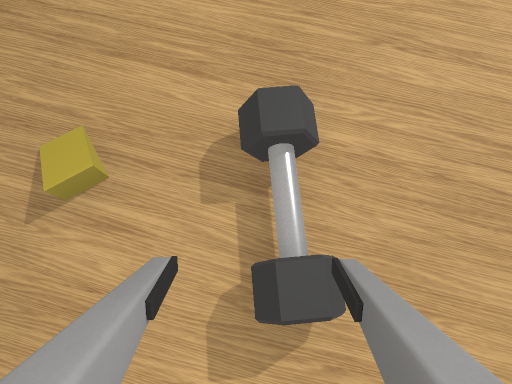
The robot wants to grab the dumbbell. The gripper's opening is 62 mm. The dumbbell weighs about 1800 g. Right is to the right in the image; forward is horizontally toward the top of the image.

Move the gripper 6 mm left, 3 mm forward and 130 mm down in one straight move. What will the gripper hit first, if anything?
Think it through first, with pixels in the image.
Path of the gripper's tip: (254, 264) to (247, 270)
Height above the table: 170 mm to 40 mm
After 106 mm, a finger hits the dumbbell at (291, 273).
Answer: The dumbbell
